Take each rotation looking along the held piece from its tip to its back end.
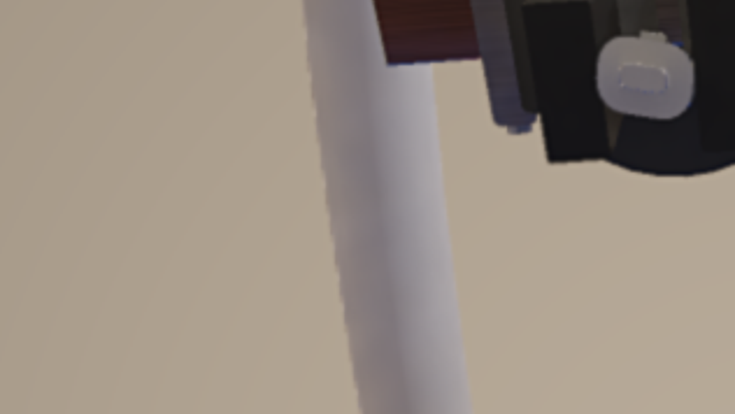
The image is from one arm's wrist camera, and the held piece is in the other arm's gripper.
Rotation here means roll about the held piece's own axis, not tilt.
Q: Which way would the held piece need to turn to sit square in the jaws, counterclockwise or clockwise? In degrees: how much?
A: 13° counterclockwise
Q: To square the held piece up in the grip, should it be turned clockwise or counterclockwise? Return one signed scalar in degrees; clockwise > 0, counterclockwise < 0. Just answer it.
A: -13
